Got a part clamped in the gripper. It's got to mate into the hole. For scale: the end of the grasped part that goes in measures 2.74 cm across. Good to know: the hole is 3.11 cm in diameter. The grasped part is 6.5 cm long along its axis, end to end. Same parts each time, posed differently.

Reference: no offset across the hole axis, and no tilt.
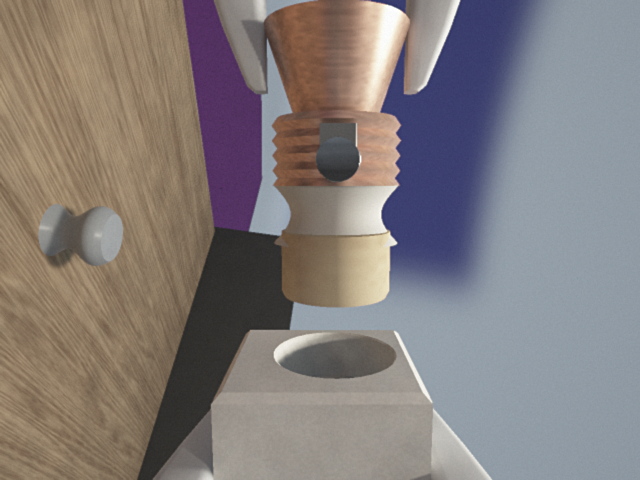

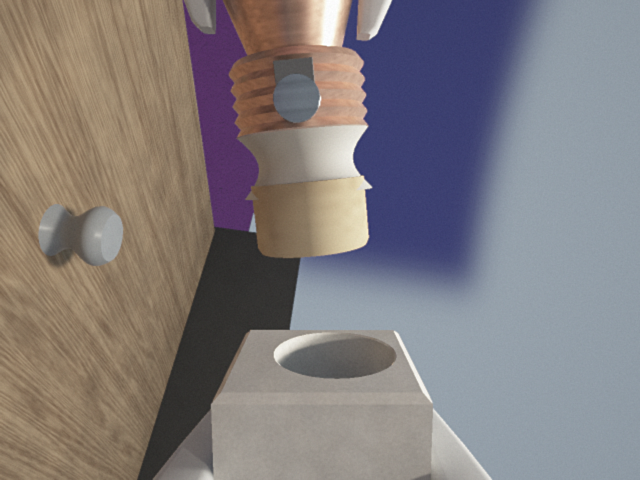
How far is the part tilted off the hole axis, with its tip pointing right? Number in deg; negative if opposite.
5
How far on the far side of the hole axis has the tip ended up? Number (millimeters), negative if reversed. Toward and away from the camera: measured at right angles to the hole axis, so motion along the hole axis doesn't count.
-2.6
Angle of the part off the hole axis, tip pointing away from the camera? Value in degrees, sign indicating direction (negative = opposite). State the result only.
1
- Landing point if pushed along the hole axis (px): (314, 356)

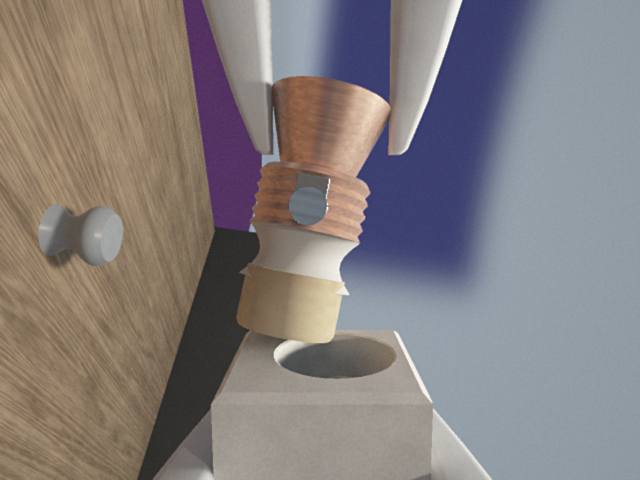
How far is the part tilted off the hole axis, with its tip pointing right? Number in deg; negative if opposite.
-12
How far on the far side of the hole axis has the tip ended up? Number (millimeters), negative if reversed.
7.4
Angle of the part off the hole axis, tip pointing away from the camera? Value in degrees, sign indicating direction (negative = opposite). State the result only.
-10
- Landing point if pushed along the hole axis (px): (284, 343)

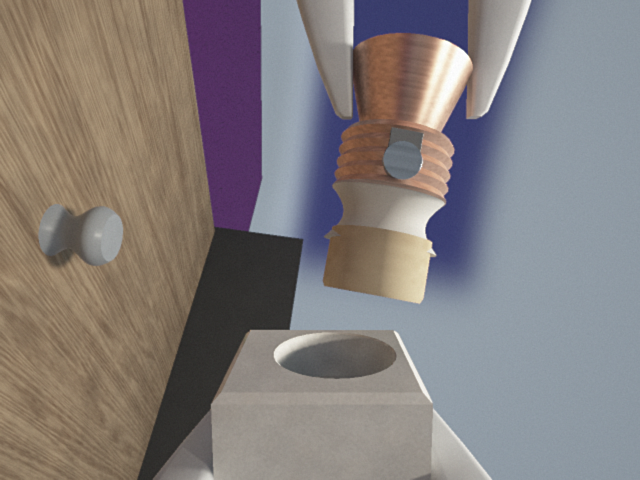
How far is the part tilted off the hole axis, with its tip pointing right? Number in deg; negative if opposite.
-9
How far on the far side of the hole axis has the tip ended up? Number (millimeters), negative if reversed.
6.3
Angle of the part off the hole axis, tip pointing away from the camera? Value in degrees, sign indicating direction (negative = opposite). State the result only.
-14
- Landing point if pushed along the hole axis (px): (370, 344)

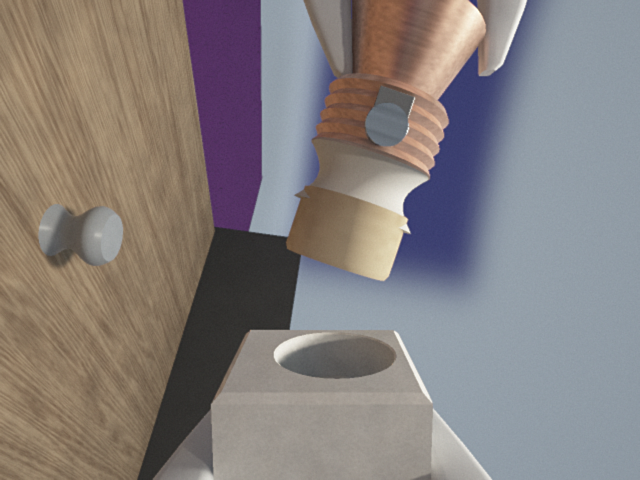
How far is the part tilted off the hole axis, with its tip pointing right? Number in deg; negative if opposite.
-18
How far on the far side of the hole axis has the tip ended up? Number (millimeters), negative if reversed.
-0.2
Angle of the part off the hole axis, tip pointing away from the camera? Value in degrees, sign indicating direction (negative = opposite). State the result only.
-7
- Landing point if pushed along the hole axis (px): (335, 352)

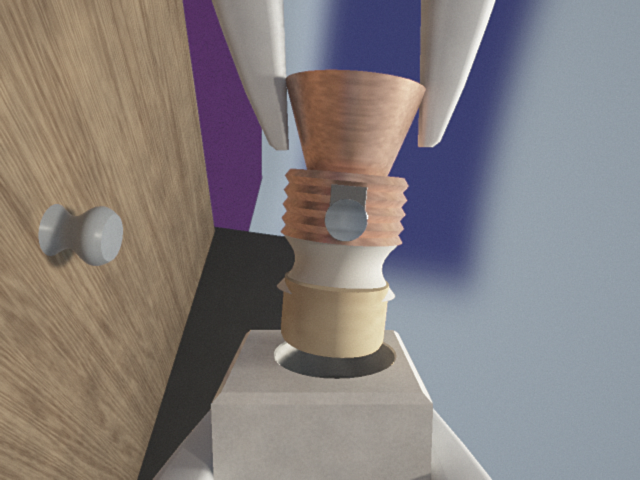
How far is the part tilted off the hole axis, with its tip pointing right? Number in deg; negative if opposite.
-5
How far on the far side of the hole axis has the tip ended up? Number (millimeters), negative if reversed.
2.7
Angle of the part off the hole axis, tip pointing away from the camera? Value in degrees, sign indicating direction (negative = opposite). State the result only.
0
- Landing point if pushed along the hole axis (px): (331, 348)

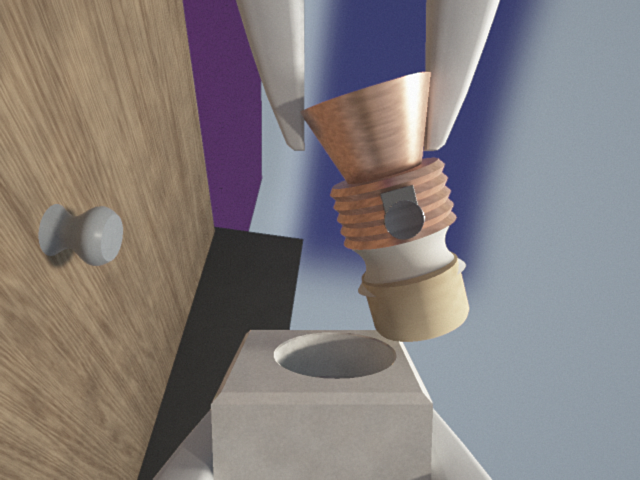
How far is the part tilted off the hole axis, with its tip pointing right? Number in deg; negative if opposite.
15
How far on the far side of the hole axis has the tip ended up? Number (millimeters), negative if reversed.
16.5
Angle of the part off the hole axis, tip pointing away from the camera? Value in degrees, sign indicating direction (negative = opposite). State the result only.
7
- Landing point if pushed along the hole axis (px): (420, 335)

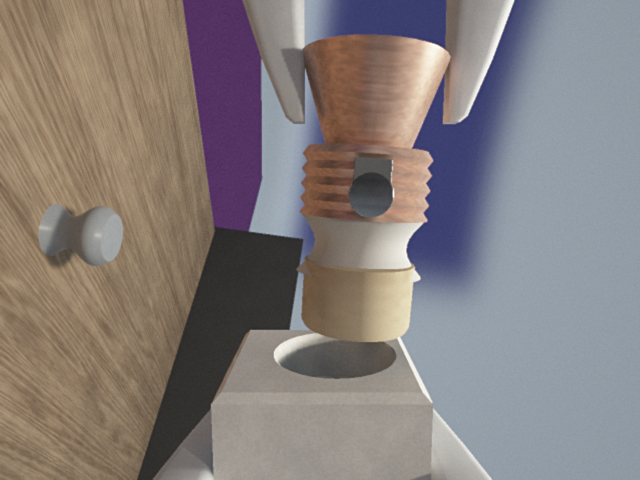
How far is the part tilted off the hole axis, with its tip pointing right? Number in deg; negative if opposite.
-4
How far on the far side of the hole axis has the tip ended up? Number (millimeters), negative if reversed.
-1.9
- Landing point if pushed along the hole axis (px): (353, 355)
